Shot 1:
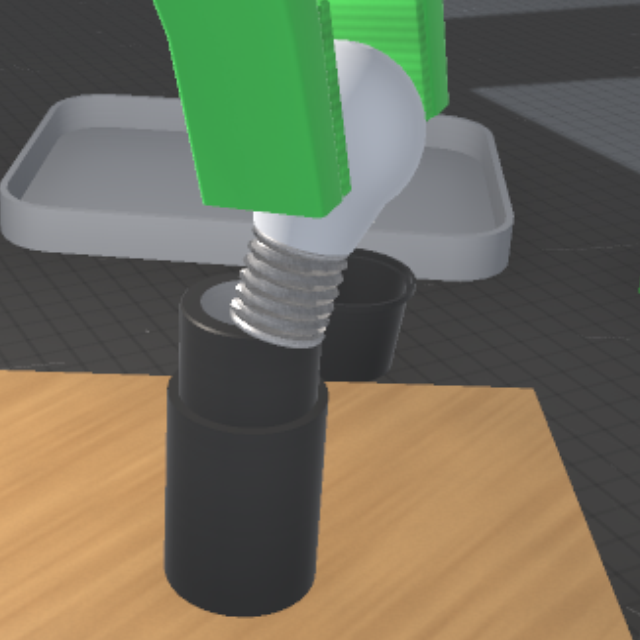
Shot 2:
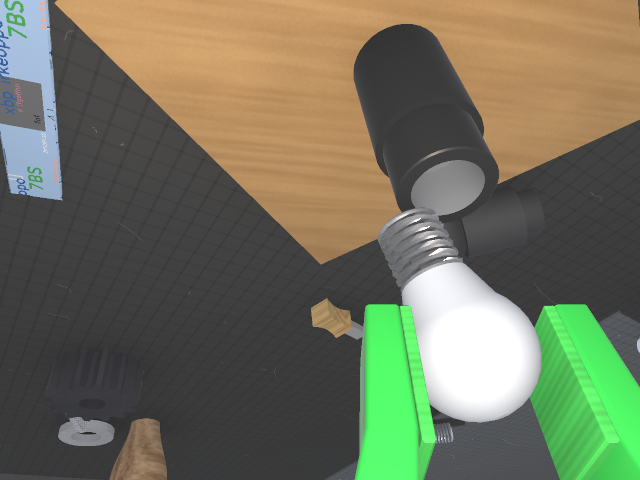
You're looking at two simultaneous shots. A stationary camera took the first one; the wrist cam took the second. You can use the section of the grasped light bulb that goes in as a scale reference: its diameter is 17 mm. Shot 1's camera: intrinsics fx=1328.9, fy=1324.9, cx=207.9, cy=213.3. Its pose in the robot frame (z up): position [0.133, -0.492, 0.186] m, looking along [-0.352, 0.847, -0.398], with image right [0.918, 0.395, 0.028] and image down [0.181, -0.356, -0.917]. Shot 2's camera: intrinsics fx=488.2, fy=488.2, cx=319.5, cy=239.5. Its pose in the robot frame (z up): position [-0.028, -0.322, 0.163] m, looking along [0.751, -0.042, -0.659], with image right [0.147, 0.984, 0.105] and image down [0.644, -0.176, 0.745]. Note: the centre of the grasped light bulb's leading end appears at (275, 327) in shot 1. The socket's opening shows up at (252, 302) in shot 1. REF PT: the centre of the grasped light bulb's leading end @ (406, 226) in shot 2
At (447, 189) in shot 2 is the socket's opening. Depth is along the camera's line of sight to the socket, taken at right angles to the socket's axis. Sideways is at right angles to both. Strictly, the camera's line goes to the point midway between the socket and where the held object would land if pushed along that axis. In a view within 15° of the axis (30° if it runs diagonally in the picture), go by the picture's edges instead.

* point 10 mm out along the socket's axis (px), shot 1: (254, 252)
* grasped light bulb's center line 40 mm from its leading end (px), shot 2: (480, 372)
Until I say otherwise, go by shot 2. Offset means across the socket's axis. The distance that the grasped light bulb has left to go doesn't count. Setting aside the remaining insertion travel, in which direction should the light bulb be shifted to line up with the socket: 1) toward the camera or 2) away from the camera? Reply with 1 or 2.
1
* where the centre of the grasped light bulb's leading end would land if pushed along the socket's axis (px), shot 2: (404, 220)
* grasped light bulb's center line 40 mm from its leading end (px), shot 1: (343, 102)
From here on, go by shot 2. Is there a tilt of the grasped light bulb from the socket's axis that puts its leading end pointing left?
yes
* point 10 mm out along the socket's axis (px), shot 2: (459, 218)
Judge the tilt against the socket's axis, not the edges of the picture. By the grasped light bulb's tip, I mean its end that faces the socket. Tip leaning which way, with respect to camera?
Toward the camera.
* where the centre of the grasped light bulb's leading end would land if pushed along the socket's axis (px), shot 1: (275, 339)
